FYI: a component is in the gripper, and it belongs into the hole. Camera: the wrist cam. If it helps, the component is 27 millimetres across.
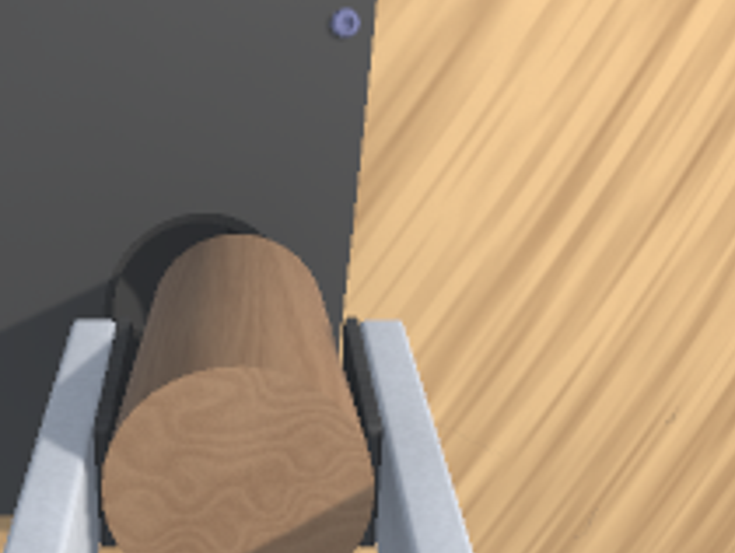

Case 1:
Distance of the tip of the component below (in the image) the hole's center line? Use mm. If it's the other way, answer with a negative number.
-0.1
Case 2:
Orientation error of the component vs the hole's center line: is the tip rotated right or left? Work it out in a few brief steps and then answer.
Tip at [238, 317]
50 mm back along its center line: [238, 427]
If it were straight, that would be at [362, 445]
The difference has a component of 119.2 px left
At about 8.15 px/mm, that's 119.2 / 8.15 = 14.6 mm
Its rear end leans asin(14.6 / 50) = 17° that way, so its tip points right
=> right
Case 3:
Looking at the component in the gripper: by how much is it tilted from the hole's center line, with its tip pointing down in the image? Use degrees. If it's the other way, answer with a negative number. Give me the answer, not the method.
4
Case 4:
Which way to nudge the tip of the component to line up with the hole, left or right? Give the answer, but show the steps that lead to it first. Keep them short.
Tip at [238, 317], hole at [198, 306]
Gap along the axis ≈ 7.8 mm
Pushed straight in, it lands at [224, 302]
Its miss has a component of 25.5 px right
Scale that way ≈ 5.92 px/mm
Offset = 25.5 / 5.92 = 4.3 mm
=> left
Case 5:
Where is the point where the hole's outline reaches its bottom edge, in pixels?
[199, 383]
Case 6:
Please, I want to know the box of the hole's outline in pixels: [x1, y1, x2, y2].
[116, 225, 278, 383]
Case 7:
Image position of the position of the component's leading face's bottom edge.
[238, 397]
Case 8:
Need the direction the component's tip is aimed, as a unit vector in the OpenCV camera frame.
[0.00, -0.03, 1.00]
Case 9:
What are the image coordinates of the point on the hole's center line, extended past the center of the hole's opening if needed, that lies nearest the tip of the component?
[211, 320]
